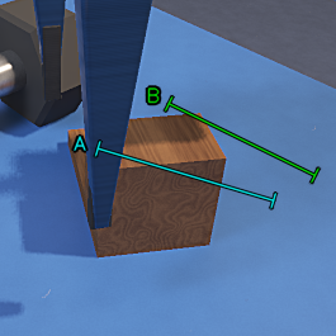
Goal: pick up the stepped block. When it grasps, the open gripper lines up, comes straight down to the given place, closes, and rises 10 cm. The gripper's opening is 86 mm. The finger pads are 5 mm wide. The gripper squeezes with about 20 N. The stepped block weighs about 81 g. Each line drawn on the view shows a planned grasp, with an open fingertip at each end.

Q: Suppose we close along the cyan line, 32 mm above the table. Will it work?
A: No.
